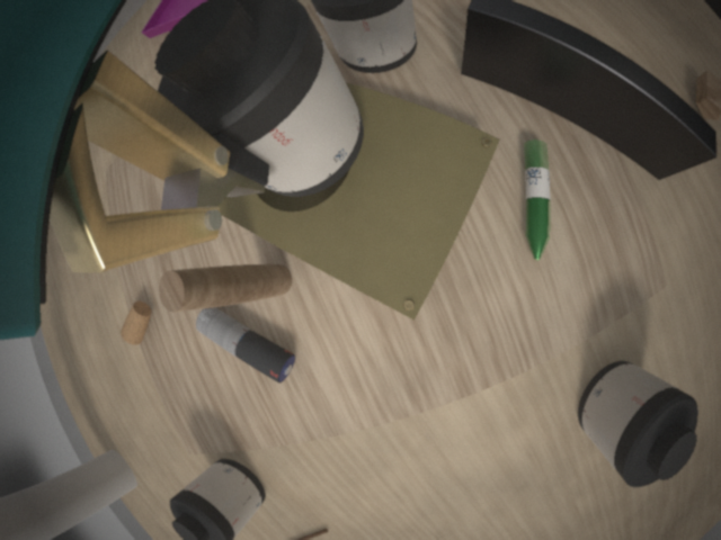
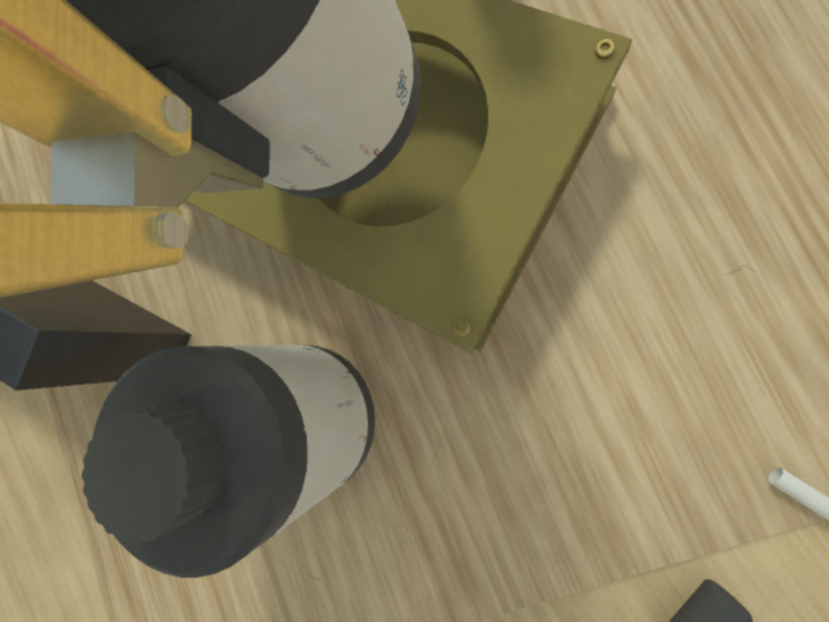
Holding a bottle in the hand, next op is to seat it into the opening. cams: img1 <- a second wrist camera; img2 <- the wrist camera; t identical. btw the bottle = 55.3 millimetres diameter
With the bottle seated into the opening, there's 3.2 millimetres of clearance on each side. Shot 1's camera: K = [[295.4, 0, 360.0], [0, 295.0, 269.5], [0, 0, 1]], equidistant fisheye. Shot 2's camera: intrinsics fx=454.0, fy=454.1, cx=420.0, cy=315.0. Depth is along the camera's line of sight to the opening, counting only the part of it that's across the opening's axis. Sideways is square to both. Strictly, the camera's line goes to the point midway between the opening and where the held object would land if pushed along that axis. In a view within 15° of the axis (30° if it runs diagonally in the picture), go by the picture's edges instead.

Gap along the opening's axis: 17 mm
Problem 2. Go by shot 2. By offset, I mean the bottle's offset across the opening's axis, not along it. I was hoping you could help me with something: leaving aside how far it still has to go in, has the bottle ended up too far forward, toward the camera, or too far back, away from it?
back
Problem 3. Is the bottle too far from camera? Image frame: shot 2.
Yes
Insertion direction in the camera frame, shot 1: [0.23, -0.02, 0.97]
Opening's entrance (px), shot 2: (387, 127)
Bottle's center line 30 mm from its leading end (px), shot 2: (264, 33)
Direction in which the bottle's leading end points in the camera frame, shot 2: [0.23, 0.02, 0.97]
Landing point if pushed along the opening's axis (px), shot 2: (349, 129)
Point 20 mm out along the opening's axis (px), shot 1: (279, 141)
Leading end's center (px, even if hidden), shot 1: (306, 140)
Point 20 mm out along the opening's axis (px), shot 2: (364, 92)
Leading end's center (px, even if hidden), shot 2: (325, 100)
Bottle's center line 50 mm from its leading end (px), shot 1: (246, 82)
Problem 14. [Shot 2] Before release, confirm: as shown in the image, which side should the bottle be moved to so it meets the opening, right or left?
Right
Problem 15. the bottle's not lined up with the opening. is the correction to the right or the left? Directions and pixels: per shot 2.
to the right
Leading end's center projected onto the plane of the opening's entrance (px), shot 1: (319, 153)
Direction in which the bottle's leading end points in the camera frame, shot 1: [0.23, 0.02, 0.97]
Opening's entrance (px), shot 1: (297, 155)
